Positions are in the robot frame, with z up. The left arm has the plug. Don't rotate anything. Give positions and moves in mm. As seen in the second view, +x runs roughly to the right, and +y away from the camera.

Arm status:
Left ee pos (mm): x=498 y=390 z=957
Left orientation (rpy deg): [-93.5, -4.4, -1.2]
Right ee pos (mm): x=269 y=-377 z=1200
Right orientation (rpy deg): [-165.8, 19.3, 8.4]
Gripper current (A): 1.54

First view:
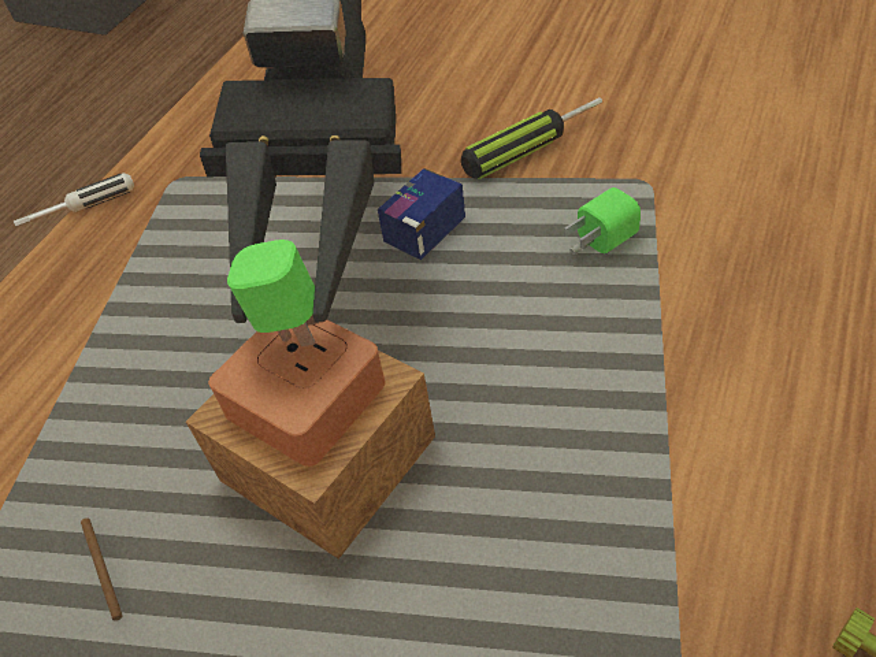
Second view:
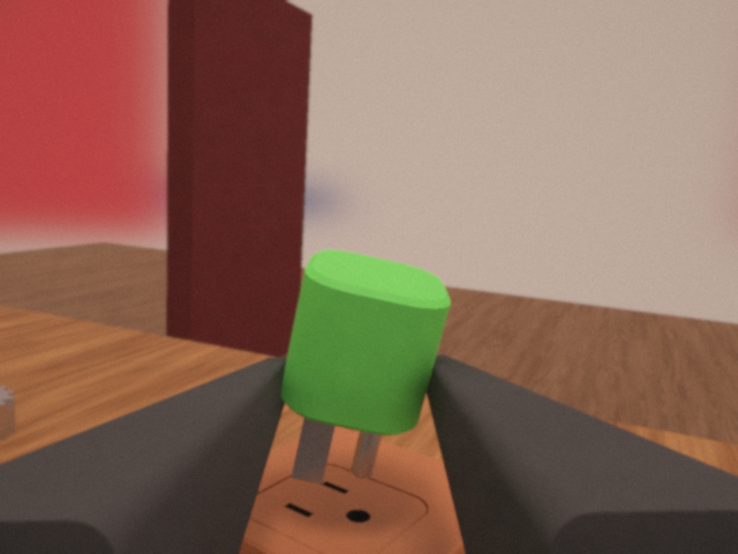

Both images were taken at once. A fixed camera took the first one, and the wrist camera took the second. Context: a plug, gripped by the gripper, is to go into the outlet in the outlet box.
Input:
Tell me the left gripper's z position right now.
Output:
957 mm
